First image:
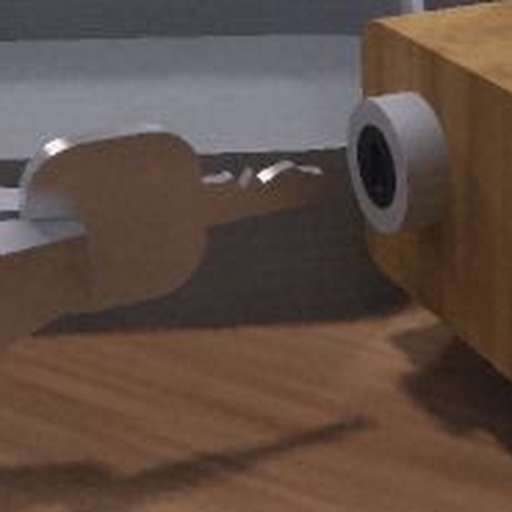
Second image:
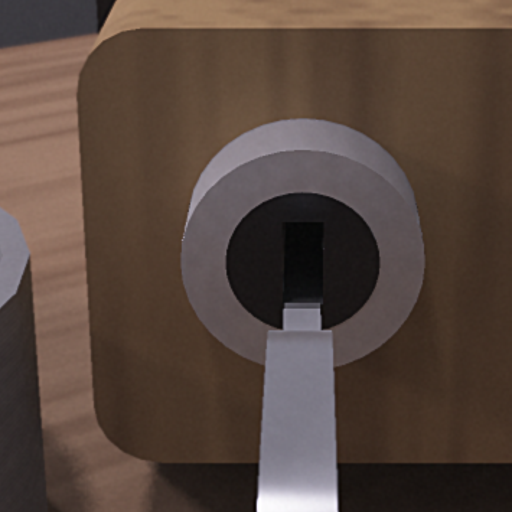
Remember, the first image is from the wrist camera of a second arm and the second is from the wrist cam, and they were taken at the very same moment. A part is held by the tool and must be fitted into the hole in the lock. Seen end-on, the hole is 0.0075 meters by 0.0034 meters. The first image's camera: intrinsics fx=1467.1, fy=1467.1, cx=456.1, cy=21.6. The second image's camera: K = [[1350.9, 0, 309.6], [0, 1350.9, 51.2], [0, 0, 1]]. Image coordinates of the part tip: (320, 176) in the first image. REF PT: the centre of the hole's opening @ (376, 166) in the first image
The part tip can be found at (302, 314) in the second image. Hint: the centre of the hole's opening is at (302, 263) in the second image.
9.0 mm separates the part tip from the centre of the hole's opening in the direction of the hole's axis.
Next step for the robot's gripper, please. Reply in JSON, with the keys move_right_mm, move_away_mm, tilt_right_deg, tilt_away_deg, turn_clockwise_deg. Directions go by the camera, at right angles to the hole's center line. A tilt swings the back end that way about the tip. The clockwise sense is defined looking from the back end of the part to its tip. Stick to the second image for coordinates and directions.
{"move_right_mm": 0.0, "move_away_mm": 0.2, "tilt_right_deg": 0, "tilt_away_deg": 0, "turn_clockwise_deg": 0}

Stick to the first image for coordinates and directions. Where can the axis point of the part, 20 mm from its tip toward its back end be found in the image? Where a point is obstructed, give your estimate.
(188, 203)

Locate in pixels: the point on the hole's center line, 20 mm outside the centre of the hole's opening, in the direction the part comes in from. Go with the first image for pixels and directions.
(249, 192)

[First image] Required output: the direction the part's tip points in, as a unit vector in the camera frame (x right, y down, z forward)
[0.87, -0.13, 0.47]

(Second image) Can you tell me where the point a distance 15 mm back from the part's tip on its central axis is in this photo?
(301, 426)

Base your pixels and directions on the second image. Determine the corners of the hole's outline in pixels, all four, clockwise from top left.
(281, 221), (323, 221), (323, 304), (282, 304)

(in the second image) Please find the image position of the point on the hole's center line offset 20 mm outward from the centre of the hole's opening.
(301, 395)

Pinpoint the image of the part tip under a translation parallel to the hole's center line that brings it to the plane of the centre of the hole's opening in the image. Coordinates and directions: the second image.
(303, 261)

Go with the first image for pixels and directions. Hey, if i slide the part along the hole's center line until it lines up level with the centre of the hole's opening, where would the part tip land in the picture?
(376, 165)
